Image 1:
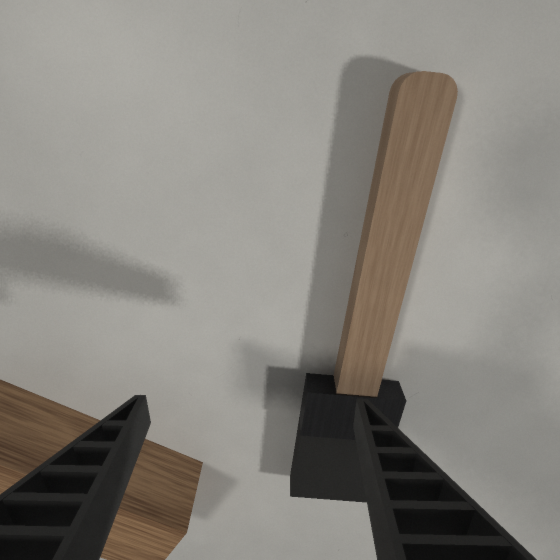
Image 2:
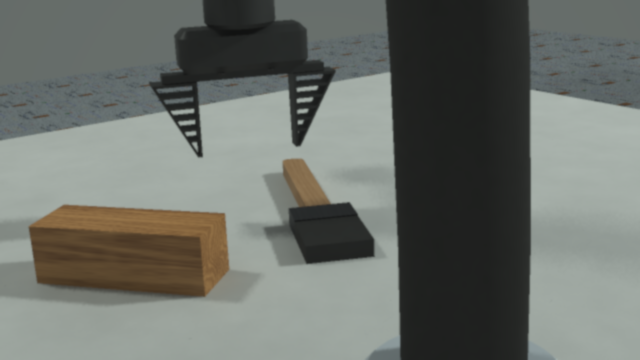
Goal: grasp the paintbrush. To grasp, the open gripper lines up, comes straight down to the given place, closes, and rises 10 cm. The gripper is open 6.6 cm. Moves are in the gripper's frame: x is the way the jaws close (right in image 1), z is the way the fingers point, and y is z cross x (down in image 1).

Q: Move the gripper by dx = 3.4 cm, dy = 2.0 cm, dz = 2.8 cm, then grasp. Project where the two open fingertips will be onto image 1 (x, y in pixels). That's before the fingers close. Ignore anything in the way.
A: (261, 396) and (424, 399)

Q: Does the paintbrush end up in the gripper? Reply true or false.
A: false
